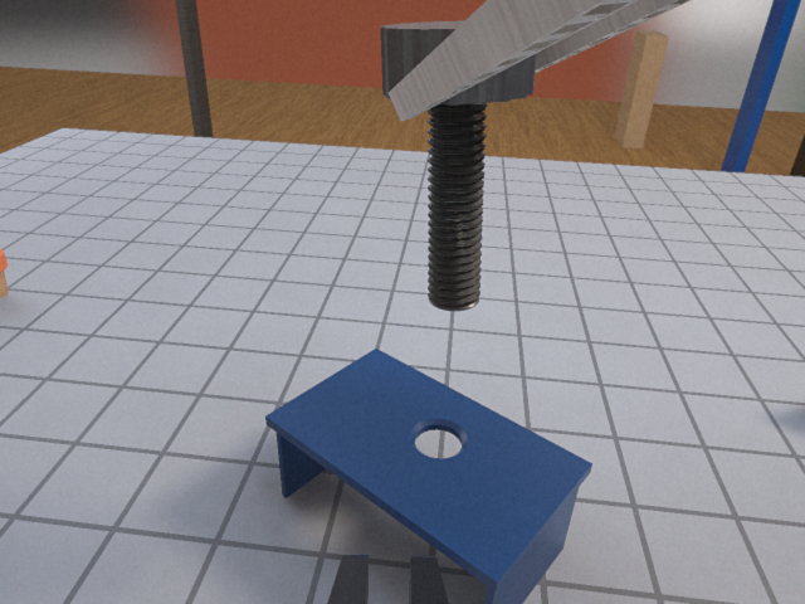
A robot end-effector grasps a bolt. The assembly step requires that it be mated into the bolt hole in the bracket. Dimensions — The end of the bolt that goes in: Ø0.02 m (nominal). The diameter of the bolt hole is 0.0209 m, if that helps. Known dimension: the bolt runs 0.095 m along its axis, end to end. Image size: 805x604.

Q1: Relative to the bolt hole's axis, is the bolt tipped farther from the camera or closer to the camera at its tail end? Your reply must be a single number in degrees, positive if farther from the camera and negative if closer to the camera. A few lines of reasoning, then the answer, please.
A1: Leading end at (453, 300)
50 mm back along its center line: (456, 169)
If it were straight, that would be at (465, 171)
The difference has a component of 2.1 px farther from the camera
At about 0.92 px/mm, that's 2.1 / 0.92 = 2.3 mm
Its tail end leans asin(2.3 / 50) = 3° that way, so its leading end points closer to the camera
=> 3
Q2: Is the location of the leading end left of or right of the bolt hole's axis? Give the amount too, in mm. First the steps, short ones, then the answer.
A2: Leading end at (453, 300), bolt hole at (438, 437)
Gap along the axis ≈ 68.5 mm
Pushed straight in, it lands at (441, 435)
Its miss has a component of 2.9 px right
Scale that way ≈ 2.3 px/mm
Offset = 2.9 / 2.3 = 1.3 mm
=> Right, 1.3 mm
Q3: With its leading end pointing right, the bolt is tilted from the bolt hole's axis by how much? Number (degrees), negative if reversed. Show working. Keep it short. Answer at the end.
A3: Leading end at (453, 300)
50 mm back along its center line: (456, 169)
If it were straight, that would be at (465, 171)
The difference has a component of 9.3 px left
At about 2.97 px/mm, that's 9.3 / 2.97 = 3.1 mm
Its tail end leans asin(3.1 / 50) = 4° that way, so its leading end points right
=> 4
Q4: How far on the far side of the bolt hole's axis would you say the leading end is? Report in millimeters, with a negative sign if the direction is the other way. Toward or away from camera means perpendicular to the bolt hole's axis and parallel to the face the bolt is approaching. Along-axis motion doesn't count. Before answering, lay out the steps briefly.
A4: Leading end at (453, 300), bolt hole at (438, 437)
Gap along the axis ≈ 68.5 mm
Pushed straight in, it lands at (441, 435)
Its miss has a component of 2.1 px farther from the camera
Scale that way ≈ 1.6 px/mm
Offset = 2.1 / 1.6 = 1.3 mm
=> 1.3
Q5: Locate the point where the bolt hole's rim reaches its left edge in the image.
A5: (415, 435)
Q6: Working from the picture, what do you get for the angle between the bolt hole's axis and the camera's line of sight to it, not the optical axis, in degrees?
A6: 47 degrees
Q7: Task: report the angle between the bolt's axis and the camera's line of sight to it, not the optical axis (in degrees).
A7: 63 degrees
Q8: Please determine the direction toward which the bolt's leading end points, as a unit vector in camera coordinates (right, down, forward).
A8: [0.02, 0.89, 0.46]
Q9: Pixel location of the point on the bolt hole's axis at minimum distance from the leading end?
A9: (450, 301)
